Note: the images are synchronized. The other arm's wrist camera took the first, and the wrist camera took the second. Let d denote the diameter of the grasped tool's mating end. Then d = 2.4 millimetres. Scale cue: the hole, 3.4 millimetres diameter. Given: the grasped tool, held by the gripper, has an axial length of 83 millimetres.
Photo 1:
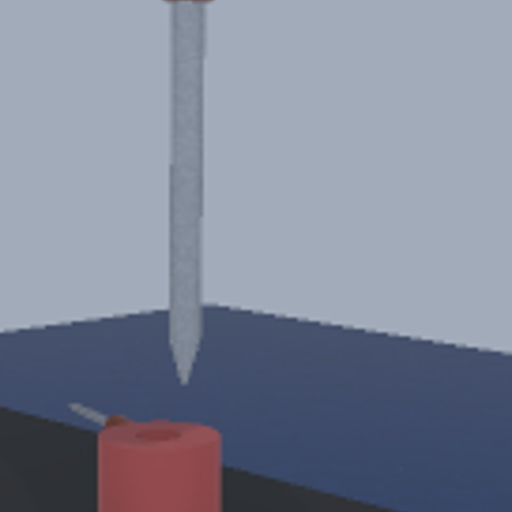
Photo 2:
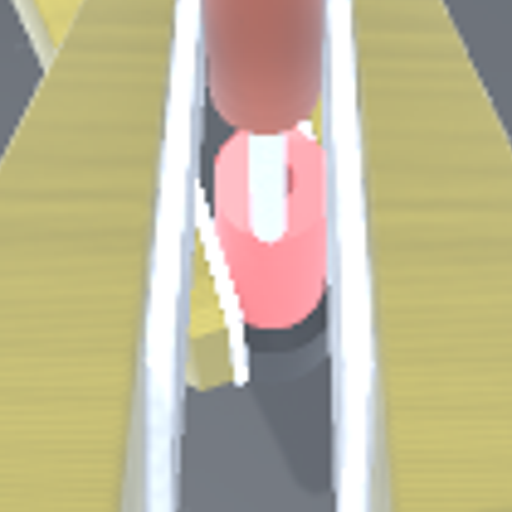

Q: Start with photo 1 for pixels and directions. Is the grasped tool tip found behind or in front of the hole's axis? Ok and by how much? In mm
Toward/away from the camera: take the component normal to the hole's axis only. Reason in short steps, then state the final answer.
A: Photo 1: tip at (184, 384), hole at (158, 435)
Photo 2: tip at (268, 240), hole at (272, 180)
Let g be the gap along the axis, d the offset away from photo 1's camera, and s the offset to the right in photo 1
s ≈ 1.9 mm
In photo 1 it looks 3.8 mm out along the axis: 0.97 g + 0.23 d = 3.8
In photo 2 it looks -4.2 mm out along the axis: 0.34 g - 0.89 d - 0.29 s = -4.2
Solving: g = 2.7 mm, d = 5.1 mm
=> 5.1 mm behind

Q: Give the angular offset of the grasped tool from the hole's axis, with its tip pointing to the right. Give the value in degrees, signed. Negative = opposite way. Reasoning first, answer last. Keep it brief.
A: Tip at (184, 384)
20 mm back along its center line: (187, 121)
If it were straight, that would be at (182, 121)
The difference has a component of 4.3 px to the right
At about 13.41 px/mm, that's 4.3 / 13.41 = 0.3 mm
Its rear end leans asin(0.3 / 20) = 1° that way, so its tip points to the left
=> -1

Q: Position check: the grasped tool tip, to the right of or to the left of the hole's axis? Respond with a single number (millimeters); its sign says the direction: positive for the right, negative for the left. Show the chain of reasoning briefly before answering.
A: Tip at (184, 384), hole at (158, 435)
Gap along the axis ≈ 2.7 mm
Pushed straight in, it lands at (184, 419)
Its miss has a component of 25.8 px to the right
Scale that way ≈ 13.48 px/mm
Offset = 25.8 / 13.48 = 1.9 mm
=> 1.9

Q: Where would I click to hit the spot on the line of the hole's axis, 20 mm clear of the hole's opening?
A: (156, 162)

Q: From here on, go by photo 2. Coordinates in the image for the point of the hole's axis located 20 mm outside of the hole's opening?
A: (274, 73)

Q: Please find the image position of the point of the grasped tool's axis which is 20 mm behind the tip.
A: (266, 142)

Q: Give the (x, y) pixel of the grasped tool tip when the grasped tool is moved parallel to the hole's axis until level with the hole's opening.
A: (268, 253)

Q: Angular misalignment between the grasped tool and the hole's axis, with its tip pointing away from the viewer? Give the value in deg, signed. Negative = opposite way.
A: 1

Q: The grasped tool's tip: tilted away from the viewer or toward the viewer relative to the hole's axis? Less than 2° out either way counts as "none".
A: none

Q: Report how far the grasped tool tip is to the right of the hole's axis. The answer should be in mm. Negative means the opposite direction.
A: -0.2
